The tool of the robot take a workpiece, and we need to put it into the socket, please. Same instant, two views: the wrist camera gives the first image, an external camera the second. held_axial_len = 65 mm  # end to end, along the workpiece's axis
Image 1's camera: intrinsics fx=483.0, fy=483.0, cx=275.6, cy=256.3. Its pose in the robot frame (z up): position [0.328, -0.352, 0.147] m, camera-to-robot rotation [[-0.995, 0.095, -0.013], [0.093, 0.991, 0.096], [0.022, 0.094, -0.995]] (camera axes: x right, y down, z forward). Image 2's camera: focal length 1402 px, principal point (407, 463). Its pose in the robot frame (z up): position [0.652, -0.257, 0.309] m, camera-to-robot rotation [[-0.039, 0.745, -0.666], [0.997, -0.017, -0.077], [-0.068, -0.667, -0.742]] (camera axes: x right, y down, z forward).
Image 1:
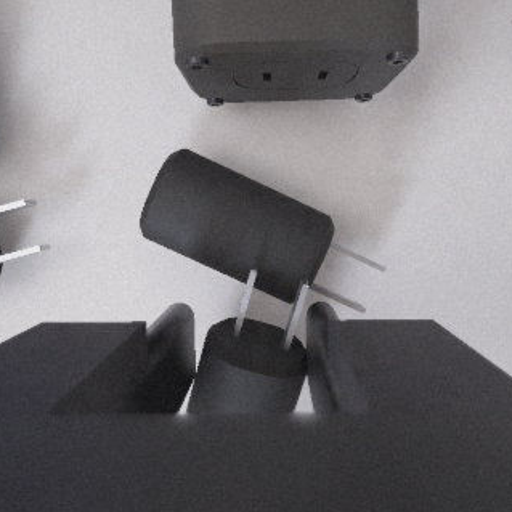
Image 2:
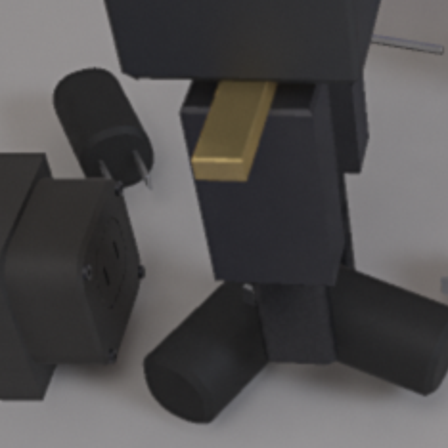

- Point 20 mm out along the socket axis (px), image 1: (297, 165)
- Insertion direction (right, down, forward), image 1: [-0.03, -0.99, -0.09]
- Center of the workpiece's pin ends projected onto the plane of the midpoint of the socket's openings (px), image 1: (273, 79)
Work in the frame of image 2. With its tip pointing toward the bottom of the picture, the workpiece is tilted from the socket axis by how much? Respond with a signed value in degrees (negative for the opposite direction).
-19
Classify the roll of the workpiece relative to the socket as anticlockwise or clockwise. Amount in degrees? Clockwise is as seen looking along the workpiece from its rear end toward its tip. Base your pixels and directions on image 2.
Anticlockwise, 1 deg
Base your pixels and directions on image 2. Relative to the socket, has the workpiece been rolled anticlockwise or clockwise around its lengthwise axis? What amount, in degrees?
Anticlockwise, 1 deg
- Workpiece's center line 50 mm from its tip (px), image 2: (402, 337)
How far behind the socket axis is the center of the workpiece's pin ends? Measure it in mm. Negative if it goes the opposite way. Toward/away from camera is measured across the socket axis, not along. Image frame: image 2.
-2.3
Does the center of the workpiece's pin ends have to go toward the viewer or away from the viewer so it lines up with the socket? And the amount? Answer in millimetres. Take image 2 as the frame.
Away, 2.3 mm
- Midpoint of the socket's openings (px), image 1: (294, 76)
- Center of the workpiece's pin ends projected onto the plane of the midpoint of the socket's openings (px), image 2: (109, 278)
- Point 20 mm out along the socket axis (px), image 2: (173, 263)
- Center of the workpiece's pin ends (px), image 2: (253, 279)
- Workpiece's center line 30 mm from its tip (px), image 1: (248, 380)
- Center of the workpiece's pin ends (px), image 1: (280, 274)
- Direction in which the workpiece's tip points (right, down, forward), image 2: [-0.91, -0.37, 0.17]
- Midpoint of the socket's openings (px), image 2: (111, 263)
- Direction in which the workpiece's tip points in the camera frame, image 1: [0.27, -0.93, -0.26]
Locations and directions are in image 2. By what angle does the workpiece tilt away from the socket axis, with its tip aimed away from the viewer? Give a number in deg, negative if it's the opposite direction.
7
